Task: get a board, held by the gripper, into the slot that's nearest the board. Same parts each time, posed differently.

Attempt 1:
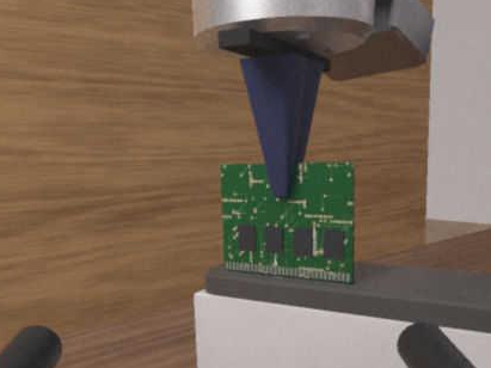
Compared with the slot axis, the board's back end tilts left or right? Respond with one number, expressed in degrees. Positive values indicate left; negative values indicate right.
0

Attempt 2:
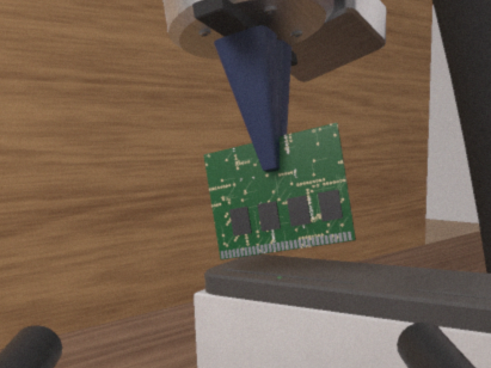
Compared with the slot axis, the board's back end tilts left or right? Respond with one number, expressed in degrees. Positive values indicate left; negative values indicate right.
+8

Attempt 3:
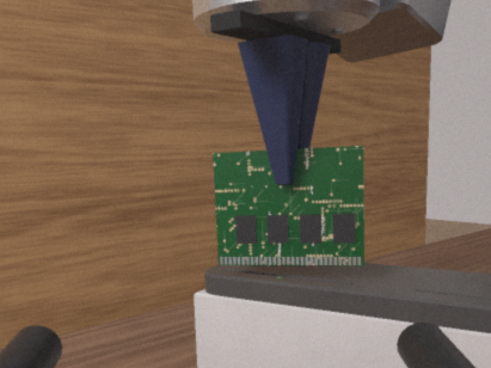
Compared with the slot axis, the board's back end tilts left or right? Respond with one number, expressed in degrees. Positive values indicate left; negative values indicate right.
+1

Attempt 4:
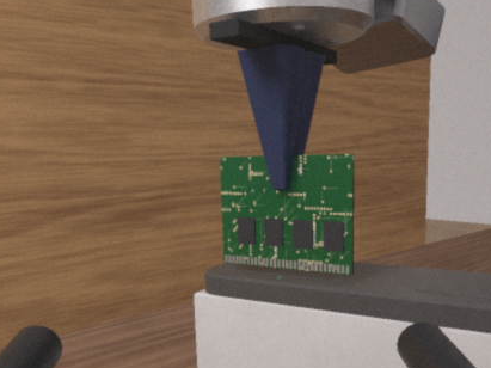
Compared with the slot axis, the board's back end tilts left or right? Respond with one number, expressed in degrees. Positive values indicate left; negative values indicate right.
0

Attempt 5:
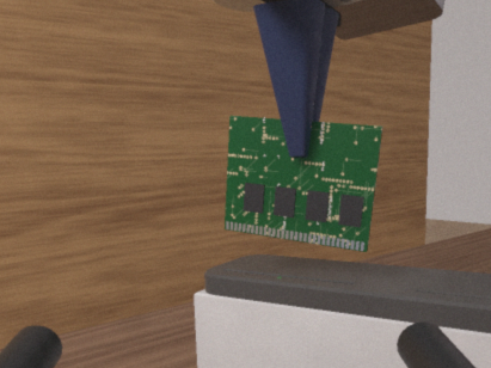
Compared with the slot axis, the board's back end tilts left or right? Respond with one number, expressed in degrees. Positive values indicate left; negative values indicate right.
-5
